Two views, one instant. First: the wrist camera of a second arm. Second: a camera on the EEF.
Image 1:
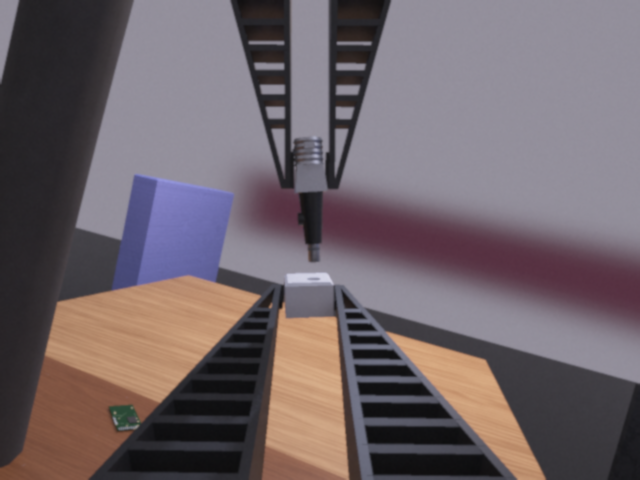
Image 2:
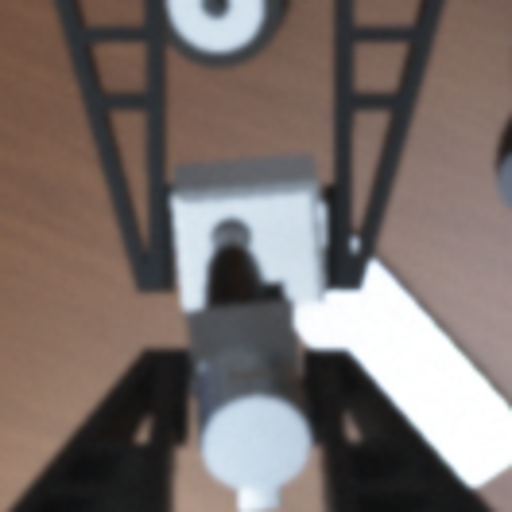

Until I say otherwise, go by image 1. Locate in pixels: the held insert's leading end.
x=314, y=261
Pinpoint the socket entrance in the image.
x=313, y=278
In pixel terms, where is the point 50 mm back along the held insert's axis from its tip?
x=308, y=149
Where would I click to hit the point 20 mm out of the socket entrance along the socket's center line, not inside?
x=313, y=235
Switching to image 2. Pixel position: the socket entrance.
x=231, y=237
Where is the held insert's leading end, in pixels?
x=229, y=245
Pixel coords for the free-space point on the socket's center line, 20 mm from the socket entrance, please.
x=232, y=286
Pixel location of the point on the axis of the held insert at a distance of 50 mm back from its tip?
x=253, y=423
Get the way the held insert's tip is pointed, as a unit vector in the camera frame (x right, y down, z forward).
[-0.05, -0.39, 0.92]
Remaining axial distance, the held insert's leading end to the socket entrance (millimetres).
8.5 mm
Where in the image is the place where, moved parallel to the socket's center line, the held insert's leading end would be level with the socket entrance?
x=229, y=226
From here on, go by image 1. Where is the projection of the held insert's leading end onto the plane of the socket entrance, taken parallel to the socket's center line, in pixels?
x=314, y=279
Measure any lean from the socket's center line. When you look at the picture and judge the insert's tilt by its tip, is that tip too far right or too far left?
The tip is too far right.
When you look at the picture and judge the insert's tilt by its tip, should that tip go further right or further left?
The tip should go further left.
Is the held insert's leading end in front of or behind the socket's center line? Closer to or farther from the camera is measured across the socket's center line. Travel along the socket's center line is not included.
In front
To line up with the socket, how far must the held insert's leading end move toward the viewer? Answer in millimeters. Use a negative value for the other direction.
-1.7
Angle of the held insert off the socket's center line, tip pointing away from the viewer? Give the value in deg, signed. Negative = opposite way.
-5
